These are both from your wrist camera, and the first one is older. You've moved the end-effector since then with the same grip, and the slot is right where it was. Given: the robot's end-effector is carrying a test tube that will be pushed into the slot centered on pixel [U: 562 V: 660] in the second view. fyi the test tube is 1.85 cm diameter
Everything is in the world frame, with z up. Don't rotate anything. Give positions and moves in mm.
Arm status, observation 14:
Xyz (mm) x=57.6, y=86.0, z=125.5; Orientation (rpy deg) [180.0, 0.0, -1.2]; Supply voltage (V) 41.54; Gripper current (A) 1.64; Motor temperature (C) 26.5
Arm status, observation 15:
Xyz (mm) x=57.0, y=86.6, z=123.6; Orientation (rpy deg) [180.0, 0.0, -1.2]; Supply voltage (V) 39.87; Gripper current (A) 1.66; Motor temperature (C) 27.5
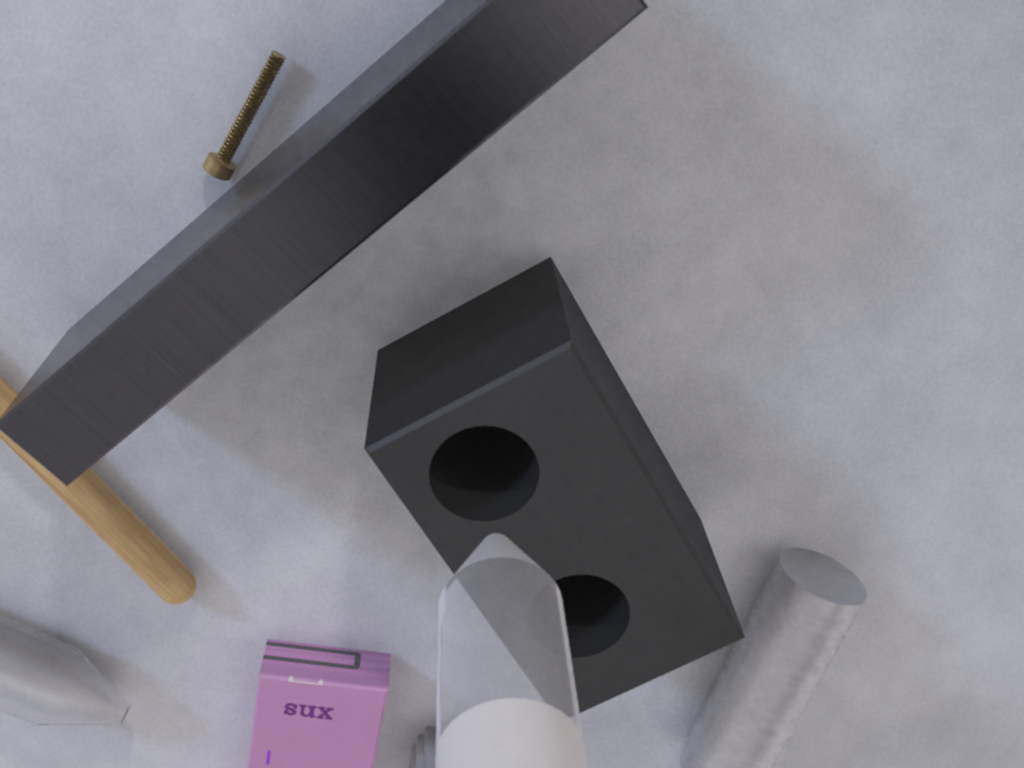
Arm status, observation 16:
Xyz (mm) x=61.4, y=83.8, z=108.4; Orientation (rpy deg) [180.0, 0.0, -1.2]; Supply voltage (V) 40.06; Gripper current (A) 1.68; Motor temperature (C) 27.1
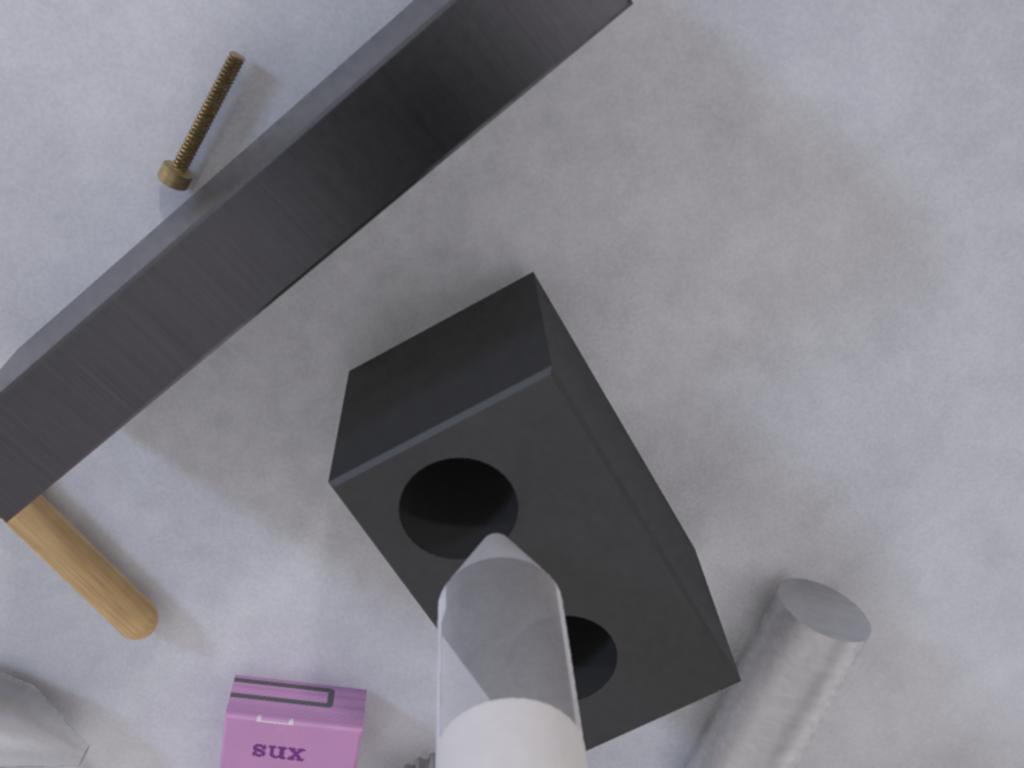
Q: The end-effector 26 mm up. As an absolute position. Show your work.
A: Now at x=61.4, y=83.8, z=108.4
Move by x=0.0, y=0.0, z=26.0
x: 61.4 + 0.0 = 61.4
y: 83.8 + 0.0 = 83.8
z: 108.4 + 26.0 = 134.4
Answer: x=61.4, y=83.8, z=134.4
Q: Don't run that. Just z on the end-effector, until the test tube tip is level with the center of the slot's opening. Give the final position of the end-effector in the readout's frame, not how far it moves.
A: x=61.4, y=83.8, z=103.6
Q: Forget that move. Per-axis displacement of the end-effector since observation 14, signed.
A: x=3.8, y=-2.2, z=-17.1
